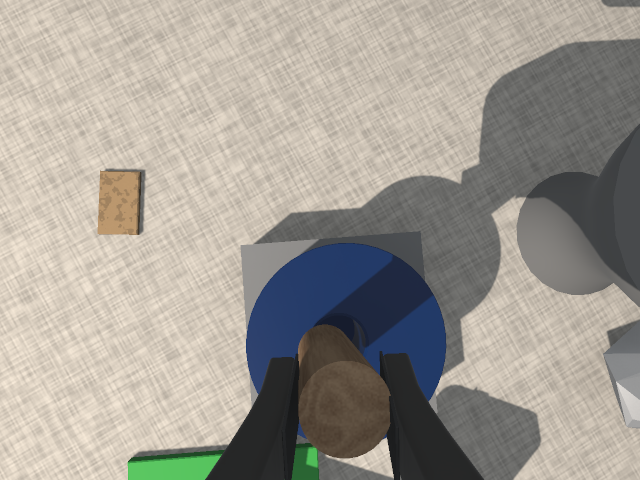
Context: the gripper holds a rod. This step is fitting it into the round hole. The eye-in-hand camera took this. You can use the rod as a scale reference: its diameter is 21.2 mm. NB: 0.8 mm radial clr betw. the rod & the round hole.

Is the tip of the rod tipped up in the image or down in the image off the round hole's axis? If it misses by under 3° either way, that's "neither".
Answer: neither
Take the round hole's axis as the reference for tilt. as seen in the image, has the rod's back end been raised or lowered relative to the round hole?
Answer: it's been raised.
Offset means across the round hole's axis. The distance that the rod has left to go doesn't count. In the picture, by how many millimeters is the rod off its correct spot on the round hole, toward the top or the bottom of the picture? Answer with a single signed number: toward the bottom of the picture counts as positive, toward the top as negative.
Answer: +2 mm
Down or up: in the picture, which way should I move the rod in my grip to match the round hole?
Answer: up
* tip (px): [324, 351]
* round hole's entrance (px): [338, 343]
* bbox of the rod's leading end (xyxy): [298, 324, 351, 378]
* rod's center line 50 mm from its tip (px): [334, 378]
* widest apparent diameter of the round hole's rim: 56 px
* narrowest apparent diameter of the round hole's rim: 54 px
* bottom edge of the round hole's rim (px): [338, 371]
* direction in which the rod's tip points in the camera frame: [-0.07, 0.10, 0.99]
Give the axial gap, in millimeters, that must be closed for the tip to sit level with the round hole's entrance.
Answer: Hard to tell from nearly end-on: roughly 1 to 23 mm. A look from the side would settle it.
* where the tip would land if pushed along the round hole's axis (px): [323, 348]
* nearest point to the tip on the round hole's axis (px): [340, 346]
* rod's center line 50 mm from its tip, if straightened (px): [333, 383]
